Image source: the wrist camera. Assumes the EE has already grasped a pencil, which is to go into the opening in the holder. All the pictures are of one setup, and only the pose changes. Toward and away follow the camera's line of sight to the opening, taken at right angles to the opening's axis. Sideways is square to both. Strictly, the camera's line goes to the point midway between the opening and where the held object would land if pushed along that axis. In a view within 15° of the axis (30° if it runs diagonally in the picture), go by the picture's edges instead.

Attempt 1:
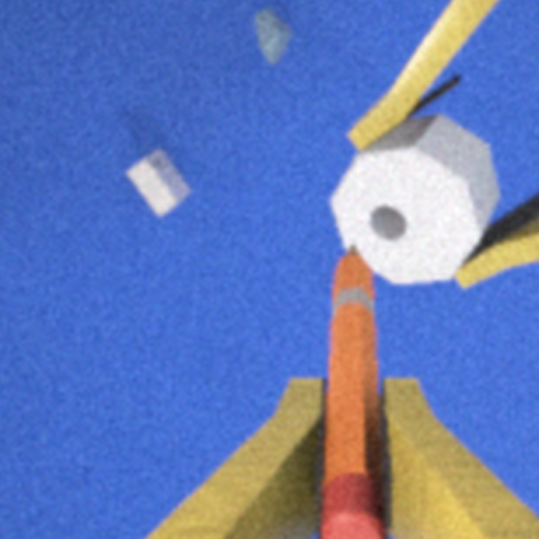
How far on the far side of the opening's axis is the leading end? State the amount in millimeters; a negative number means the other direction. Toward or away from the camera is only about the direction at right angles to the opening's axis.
6.4
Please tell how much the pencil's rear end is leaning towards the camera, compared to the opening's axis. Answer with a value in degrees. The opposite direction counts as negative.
16
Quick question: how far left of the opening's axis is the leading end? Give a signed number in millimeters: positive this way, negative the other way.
4.5

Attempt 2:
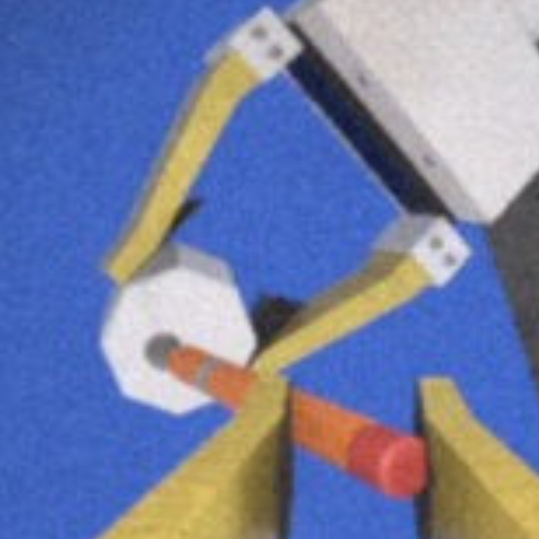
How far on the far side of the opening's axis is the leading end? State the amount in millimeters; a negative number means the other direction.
-0.6
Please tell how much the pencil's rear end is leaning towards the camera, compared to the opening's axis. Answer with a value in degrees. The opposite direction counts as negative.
11
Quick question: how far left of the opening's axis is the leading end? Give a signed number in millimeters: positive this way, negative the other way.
0.0

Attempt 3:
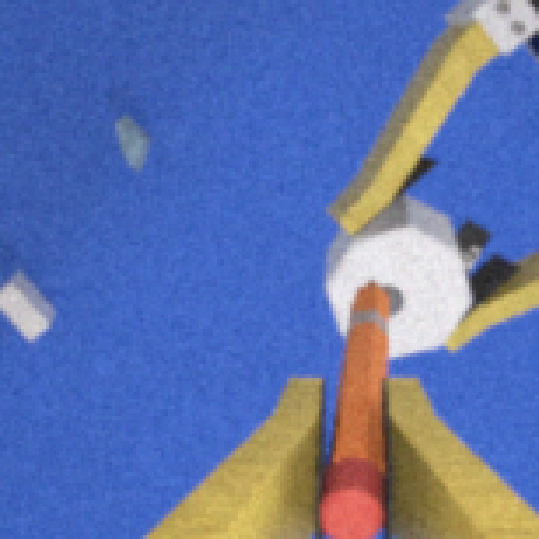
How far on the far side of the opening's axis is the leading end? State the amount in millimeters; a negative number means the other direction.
-12.1
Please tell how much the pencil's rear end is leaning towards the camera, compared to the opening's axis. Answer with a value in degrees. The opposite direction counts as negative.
7
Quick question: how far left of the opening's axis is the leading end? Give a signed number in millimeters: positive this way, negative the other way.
3.5

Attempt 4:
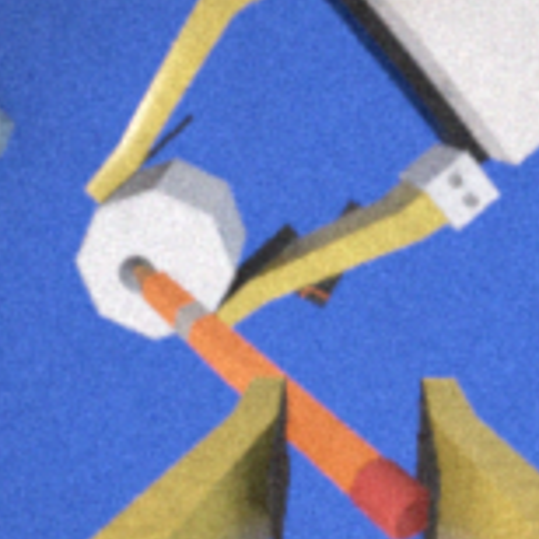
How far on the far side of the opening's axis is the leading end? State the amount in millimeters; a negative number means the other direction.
-4.1
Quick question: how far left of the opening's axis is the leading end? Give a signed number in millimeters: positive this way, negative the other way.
2.5

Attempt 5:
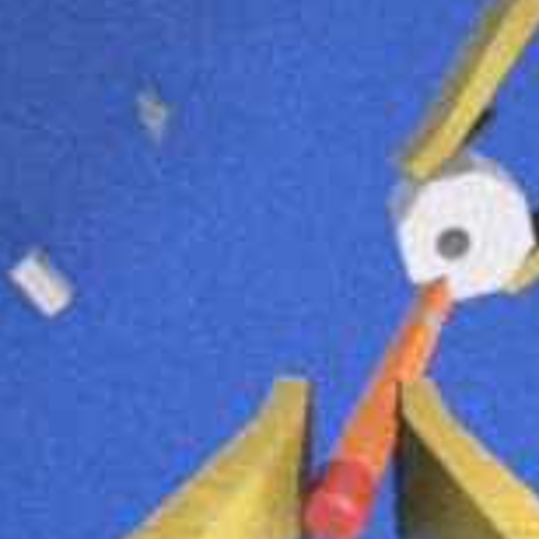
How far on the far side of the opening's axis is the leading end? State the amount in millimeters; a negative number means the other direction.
-4.7
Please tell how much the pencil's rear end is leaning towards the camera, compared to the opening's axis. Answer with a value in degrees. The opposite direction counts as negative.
12
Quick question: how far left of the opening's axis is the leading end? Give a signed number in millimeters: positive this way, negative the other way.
6.4

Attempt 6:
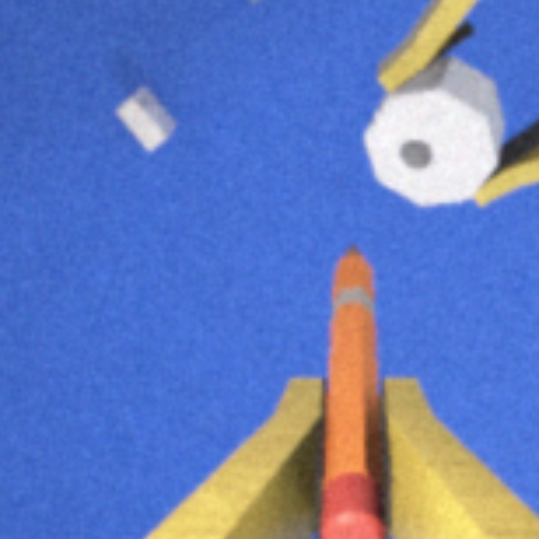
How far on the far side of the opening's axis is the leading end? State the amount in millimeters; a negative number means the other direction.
3.2
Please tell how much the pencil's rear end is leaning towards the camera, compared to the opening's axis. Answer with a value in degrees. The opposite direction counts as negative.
17
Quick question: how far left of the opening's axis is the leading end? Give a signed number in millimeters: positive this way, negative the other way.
7.9

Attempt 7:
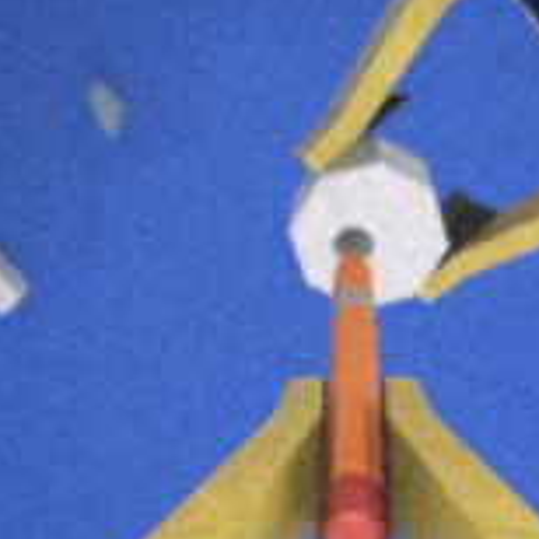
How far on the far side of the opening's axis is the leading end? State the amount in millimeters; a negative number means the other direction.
0.0
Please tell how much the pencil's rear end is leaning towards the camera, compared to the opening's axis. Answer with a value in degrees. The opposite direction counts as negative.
0
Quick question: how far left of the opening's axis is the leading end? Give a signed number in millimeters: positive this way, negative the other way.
0.0

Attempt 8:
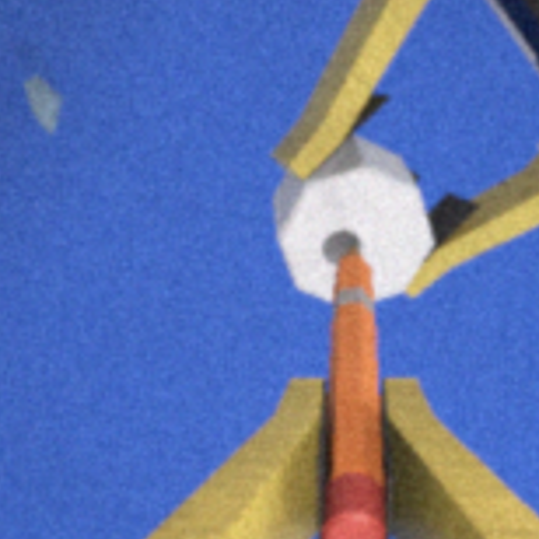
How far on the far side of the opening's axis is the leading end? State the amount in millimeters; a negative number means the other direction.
-0.8
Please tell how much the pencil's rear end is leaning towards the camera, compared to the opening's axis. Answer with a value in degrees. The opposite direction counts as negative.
5
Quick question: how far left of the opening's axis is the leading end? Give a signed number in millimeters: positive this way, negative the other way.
-3.4
